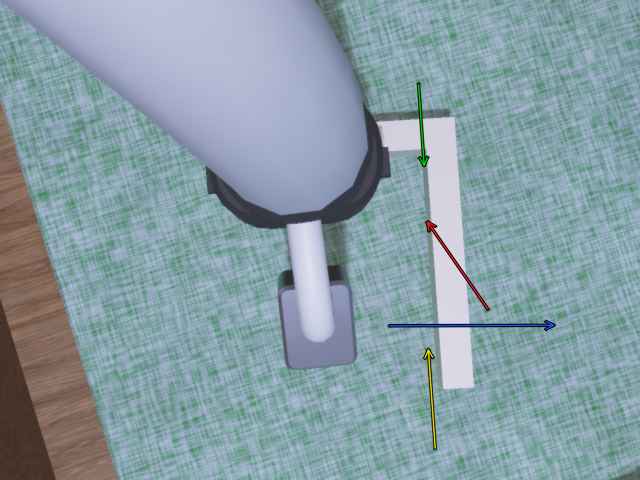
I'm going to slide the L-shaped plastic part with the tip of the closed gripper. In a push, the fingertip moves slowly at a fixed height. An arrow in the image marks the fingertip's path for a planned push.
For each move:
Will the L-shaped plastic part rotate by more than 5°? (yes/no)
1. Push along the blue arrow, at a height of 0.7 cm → yes
